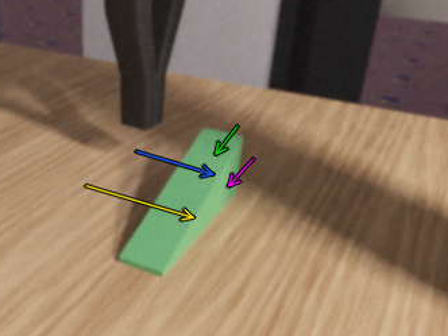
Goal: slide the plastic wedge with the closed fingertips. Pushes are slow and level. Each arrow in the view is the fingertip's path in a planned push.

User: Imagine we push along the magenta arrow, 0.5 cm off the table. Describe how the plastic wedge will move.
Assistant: It slides along with almost no turn.
